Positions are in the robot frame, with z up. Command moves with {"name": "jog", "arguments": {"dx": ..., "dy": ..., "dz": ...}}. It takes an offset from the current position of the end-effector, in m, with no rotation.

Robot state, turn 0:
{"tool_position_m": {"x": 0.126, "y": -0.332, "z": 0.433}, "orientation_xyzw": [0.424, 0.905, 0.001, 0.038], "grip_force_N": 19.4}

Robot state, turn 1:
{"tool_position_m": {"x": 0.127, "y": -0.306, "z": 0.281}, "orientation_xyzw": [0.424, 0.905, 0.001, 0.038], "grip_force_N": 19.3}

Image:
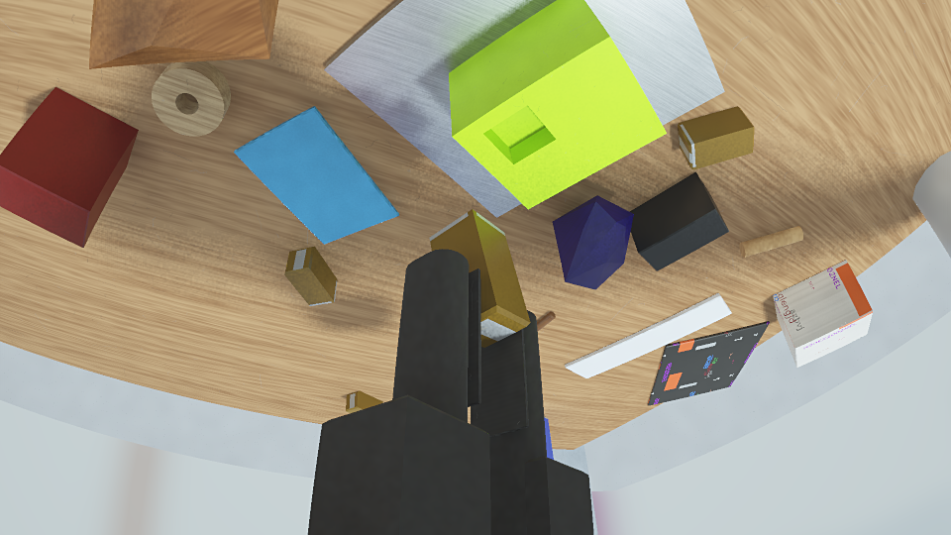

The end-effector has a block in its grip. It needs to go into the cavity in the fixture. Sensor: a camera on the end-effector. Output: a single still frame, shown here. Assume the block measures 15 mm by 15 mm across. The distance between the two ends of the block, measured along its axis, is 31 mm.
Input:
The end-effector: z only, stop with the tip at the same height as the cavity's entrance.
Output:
{"name": "jog", "arguments": {"dx": 0.000, "dy": 0.000, "dz": -0.024}}
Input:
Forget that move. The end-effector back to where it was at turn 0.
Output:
{"name": "jog", "arguments": {"dx": -0.001, "dy": -0.026, "dz": 0.152}}
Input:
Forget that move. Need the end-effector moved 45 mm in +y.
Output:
{"name": "jog", "arguments": {"dx": 0.000, "dy": 0.045, "dz": 0.000}}
